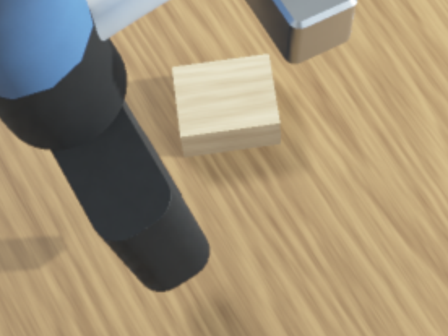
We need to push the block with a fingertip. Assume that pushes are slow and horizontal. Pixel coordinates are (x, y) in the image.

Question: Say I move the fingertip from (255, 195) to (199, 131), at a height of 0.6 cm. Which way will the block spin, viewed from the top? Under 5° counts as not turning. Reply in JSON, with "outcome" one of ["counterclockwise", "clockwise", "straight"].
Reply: {"outcome": "clockwise"}
